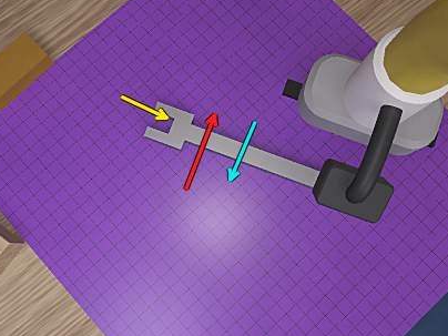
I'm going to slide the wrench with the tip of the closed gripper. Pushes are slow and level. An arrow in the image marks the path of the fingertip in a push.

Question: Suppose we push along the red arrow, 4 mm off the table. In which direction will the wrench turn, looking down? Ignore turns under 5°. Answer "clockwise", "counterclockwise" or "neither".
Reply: clockwise

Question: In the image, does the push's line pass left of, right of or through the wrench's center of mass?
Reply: Left of it

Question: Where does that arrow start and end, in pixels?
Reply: From (186, 188) to (214, 115)
